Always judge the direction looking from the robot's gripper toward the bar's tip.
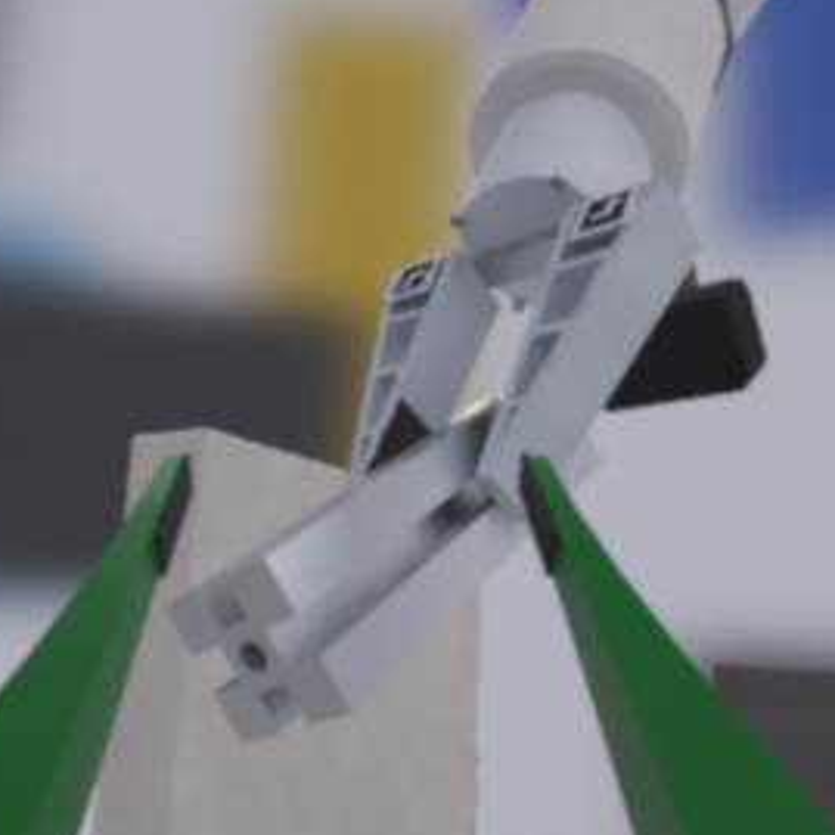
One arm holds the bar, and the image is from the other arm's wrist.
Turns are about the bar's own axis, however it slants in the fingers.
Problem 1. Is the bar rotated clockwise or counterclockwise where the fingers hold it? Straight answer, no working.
Clockwise

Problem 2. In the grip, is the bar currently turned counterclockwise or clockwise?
Clockwise
